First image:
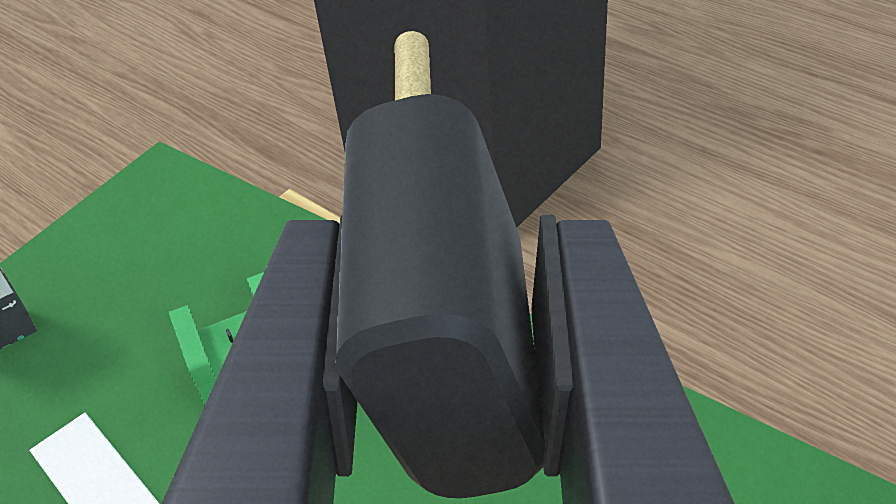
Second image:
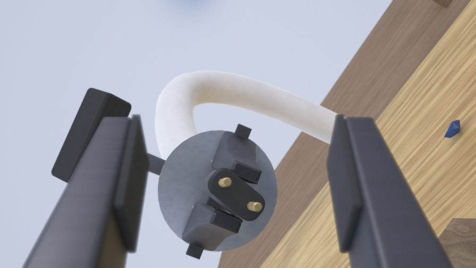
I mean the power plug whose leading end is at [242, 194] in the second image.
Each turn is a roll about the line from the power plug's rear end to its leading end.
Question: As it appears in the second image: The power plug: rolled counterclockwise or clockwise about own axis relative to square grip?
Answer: clockwise
